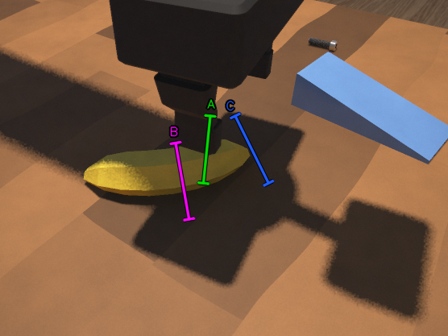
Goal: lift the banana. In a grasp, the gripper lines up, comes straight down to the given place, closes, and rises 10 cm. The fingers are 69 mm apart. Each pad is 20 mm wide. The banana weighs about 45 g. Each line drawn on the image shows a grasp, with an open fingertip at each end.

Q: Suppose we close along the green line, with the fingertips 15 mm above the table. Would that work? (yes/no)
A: no
